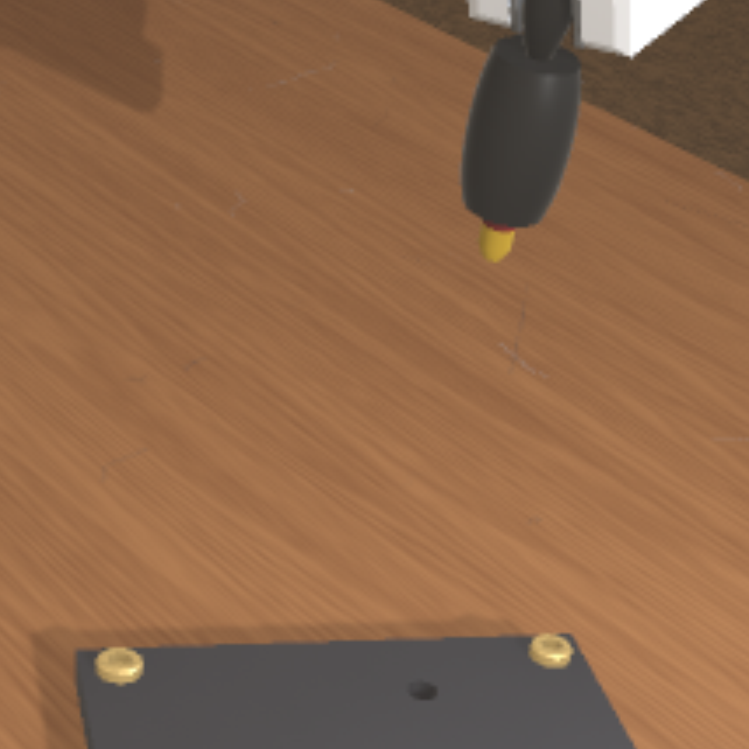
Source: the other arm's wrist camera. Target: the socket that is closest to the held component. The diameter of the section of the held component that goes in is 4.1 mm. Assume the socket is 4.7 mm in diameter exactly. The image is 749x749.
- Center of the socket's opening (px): (422, 690)
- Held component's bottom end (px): (491, 256)
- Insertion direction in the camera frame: [-0.15, 0.78, 0.60]
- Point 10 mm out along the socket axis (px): (432, 634)
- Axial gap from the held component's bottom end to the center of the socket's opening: 66 mm
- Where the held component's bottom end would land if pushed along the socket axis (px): (417, 693)
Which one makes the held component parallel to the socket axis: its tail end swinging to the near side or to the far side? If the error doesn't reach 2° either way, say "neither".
Far side
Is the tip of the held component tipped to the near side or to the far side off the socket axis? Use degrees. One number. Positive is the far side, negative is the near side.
7
